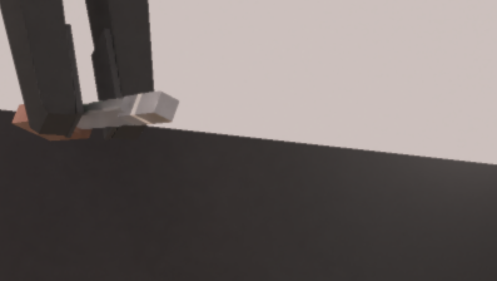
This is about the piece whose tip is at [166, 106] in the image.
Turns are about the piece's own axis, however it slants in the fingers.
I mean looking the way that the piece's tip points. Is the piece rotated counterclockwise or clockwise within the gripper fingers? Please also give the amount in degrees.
counterclockwise, 20°

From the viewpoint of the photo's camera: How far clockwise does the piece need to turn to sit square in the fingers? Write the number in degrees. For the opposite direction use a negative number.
-20

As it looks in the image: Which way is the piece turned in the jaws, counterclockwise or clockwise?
clockwise

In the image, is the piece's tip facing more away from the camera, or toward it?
toward
